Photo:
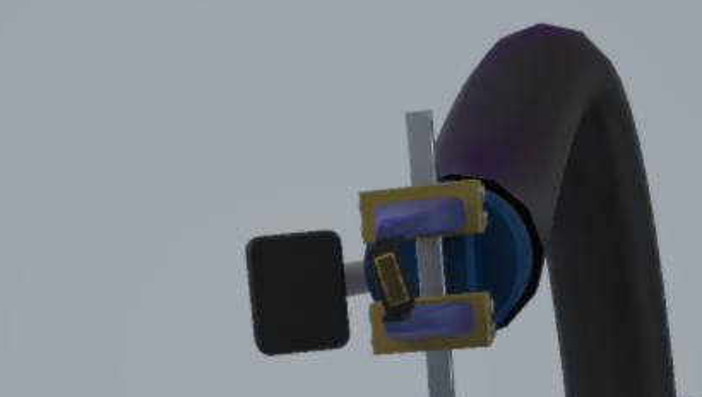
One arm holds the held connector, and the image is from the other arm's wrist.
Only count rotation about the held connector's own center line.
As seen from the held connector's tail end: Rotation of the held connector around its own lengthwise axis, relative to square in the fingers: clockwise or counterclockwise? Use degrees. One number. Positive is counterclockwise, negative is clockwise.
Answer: -14.0

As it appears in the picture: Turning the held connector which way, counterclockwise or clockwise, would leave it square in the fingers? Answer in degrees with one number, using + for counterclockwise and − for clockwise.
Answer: -14.0

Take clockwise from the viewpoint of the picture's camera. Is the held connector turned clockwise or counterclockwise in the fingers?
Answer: Counterclockwise
